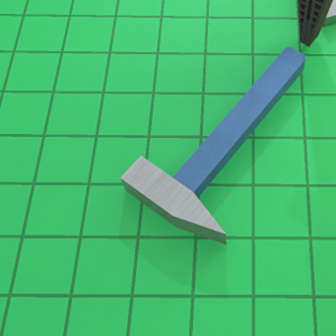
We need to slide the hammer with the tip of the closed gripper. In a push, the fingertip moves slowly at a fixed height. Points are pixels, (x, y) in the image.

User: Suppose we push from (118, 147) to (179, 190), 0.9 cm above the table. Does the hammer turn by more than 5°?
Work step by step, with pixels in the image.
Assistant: In the image, it goes mostly right.
The center of mass is at (177, 189).
The push's line passes through the center of mass.
Pushing right, through the center of mass, slides it with almost no turn.
Answer: No.
